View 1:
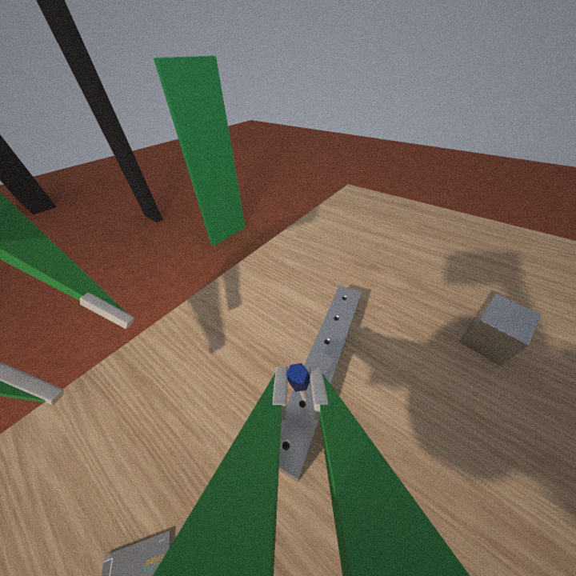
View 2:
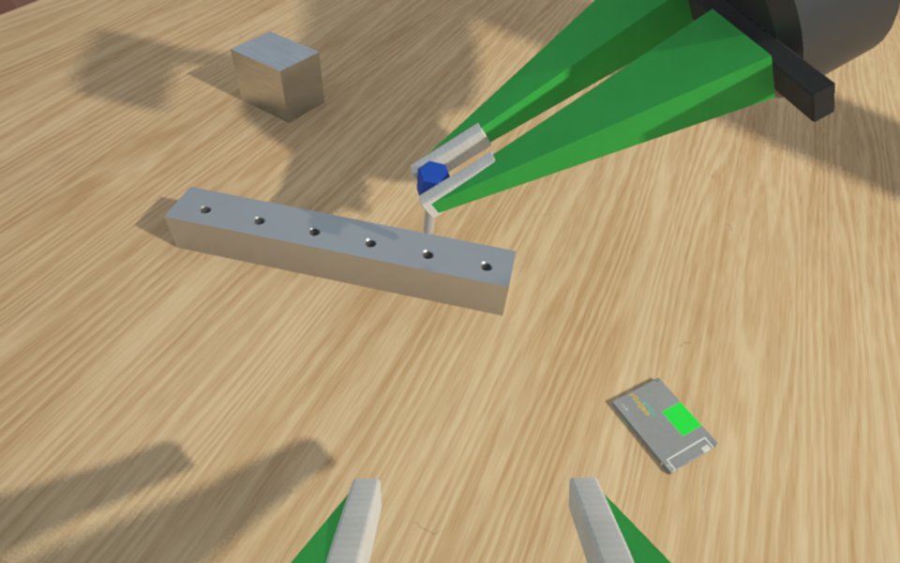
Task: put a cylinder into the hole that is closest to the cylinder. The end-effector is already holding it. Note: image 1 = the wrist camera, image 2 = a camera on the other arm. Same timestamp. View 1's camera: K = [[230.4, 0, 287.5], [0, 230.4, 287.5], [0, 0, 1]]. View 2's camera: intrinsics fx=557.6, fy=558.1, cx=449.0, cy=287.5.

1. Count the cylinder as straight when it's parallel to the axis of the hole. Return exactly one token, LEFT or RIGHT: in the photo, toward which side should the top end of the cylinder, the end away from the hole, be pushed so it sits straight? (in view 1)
RIGHT
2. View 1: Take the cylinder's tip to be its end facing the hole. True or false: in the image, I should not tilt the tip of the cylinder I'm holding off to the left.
False
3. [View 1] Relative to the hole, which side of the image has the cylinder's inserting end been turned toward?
Right
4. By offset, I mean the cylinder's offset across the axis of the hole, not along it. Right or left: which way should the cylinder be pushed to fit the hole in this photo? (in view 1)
It should be pushed to the left.
